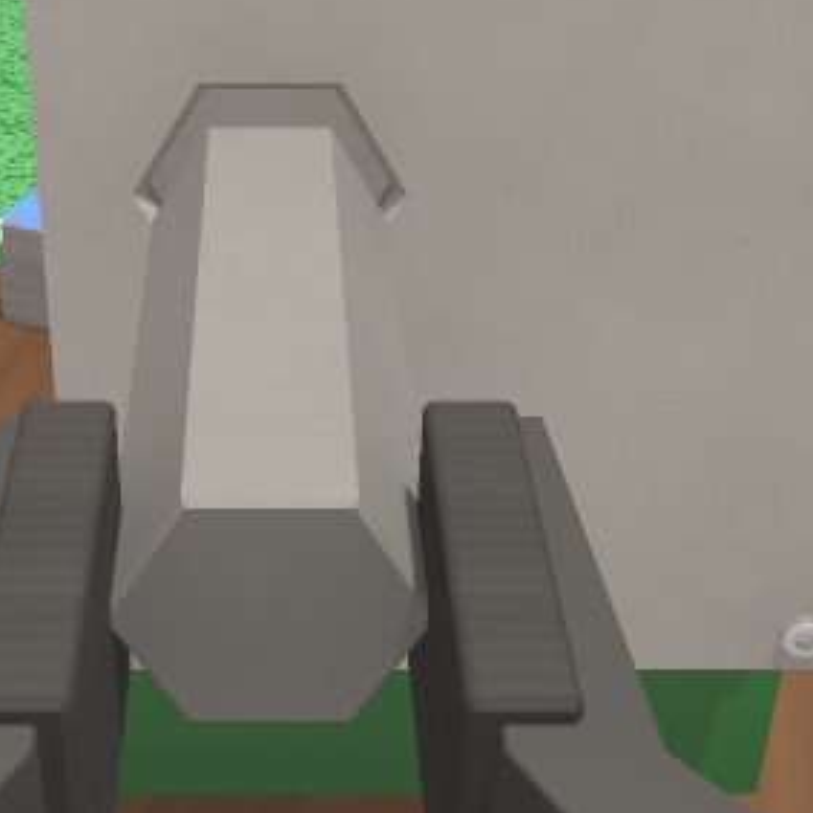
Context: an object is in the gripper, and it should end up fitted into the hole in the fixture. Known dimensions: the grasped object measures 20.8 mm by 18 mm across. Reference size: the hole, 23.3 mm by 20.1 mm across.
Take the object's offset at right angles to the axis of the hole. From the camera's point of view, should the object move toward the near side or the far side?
Toward the far side.
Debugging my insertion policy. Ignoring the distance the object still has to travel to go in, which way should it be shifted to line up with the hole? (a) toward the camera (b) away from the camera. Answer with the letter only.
b
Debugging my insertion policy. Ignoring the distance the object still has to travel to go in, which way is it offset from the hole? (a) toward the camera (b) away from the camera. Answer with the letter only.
a
